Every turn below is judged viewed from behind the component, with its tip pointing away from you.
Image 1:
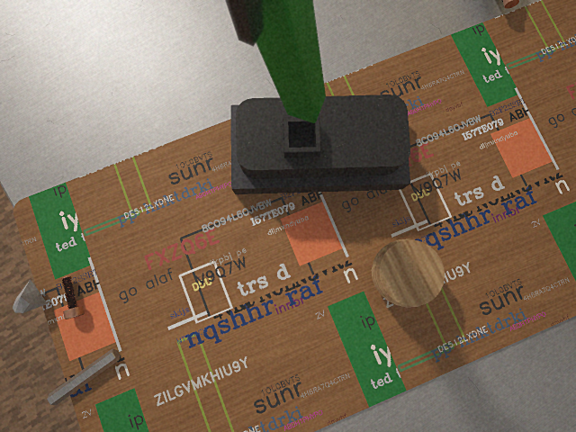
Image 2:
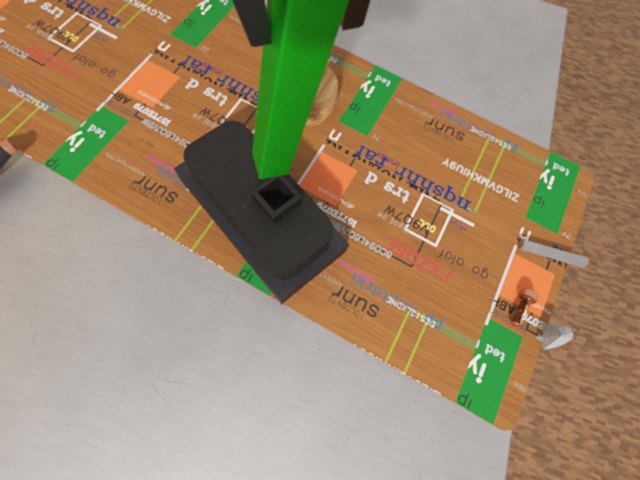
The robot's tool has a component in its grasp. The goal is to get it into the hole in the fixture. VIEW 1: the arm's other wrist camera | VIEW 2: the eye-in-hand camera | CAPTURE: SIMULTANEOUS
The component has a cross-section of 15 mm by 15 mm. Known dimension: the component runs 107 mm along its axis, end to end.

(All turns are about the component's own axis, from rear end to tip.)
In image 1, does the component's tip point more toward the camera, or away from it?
away
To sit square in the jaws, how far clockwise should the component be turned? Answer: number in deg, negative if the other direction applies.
4
